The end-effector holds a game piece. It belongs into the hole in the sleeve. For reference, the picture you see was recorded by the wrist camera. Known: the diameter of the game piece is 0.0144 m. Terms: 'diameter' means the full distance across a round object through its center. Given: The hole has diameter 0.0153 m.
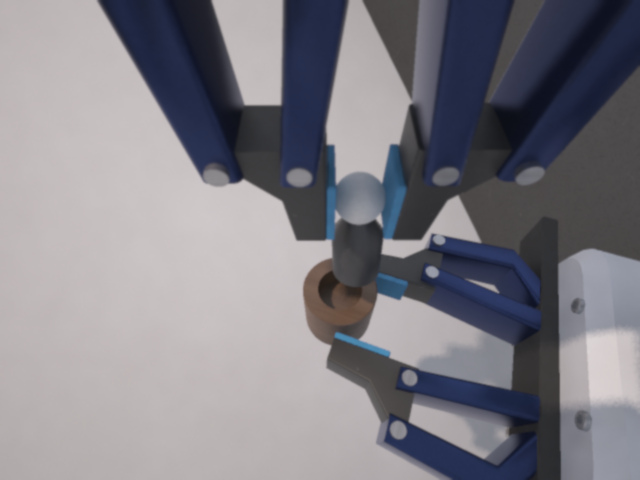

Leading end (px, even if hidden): (355, 268)
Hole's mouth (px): (340, 288)
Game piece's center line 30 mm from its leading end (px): (359, 194)
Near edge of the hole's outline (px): (337, 309)
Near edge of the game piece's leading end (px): (353, 286)
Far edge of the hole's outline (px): (342, 269)
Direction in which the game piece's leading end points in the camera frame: [0.05, 0.67, 0.74]
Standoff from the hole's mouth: 15 mm
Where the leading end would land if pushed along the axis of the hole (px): (352, 289)
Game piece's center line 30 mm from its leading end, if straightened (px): (365, 207)

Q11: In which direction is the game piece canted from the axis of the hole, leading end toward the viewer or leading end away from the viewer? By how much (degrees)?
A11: Toward, 8 degrees

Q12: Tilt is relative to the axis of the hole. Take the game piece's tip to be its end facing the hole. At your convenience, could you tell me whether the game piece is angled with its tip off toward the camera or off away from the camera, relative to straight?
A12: Toward

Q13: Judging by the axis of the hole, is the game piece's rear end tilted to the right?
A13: No
